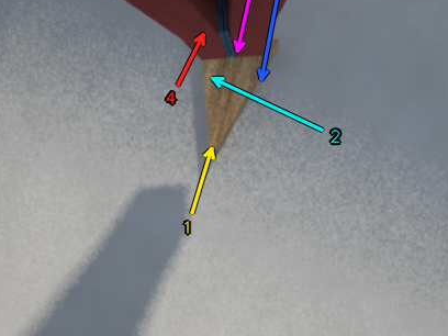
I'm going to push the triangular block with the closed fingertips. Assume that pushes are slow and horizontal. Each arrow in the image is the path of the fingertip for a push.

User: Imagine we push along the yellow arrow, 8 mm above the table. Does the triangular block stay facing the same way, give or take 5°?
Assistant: Yes
